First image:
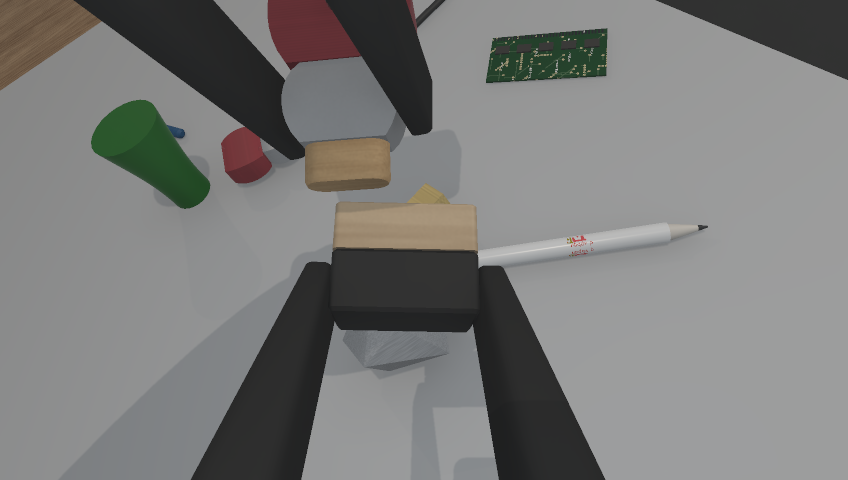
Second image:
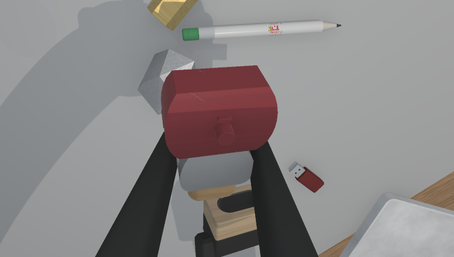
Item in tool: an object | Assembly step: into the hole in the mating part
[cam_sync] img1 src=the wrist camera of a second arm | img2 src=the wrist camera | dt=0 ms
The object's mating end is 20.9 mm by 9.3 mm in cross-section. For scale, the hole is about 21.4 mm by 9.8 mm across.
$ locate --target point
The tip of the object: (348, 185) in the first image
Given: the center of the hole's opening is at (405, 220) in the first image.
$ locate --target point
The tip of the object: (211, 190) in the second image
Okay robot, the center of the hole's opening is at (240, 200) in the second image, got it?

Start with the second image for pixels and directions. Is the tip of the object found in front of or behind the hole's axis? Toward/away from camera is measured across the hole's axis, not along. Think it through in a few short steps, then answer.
The second image: tip at (211, 190), hole at (240, 200)
The first image: tip at (348, 185), hole at (405, 220)
Let g be the gap along the axis, d the offset away from the second image's camera, and s the offset to the right in the second image
s ≈ -13.3 mm
In the second image it looks 2.7 mm out along the axis: 0.71 g + 0.7 d + 0.05 s = 2.7
In the first image it looks 8.1 mm out along the axis: 0.91 g - 0.38 d + 0.18 s = 8.1
Solving: g = 9.5 mm, d = -4.8 mm
Answer: in front
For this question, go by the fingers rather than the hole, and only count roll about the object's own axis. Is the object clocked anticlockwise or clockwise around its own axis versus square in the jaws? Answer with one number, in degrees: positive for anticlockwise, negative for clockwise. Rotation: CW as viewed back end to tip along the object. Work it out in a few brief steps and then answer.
Across its tip, its midline runs from (189, 193) to (233, 186)
Square in the fingers, that would run from (189, 189) to (233, 191)
So it's rolled about 14° anticlockwise
Answer: 14
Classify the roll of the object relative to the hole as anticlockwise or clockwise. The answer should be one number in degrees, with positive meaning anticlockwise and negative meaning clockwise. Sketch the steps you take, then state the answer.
Across its tip, its midline runs from (189, 193) to (233, 186)
Matched to the hole, that would run from (189, 196) to (232, 184)
So it's rolled about 8° clockwise
Answer: -8
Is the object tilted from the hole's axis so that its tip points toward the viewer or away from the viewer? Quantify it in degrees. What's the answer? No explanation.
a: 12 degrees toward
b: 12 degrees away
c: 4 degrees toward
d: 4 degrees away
b
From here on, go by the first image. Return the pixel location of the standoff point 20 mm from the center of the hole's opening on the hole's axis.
(407, 146)
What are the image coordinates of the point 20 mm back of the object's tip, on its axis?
(346, 107)
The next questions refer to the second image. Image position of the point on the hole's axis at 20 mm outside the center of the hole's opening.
(244, 166)
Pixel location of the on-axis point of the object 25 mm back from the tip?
(214, 151)
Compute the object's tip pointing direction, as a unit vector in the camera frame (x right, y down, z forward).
[-0.06, 0.73, 0.68]
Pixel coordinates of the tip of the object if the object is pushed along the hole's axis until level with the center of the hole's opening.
(210, 205)
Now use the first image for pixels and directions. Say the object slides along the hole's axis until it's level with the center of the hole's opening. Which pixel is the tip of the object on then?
(345, 221)
